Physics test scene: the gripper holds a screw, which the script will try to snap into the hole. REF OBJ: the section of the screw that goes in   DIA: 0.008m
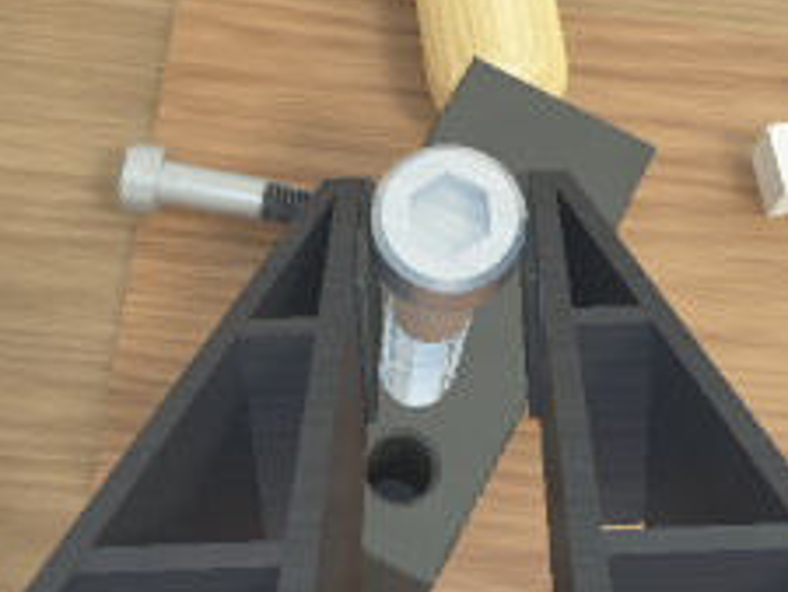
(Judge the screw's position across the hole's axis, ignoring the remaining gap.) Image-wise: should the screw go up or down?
Down
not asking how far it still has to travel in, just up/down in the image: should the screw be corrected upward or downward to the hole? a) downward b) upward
a
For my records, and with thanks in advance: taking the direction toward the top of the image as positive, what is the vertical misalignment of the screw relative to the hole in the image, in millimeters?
+1.4 mm
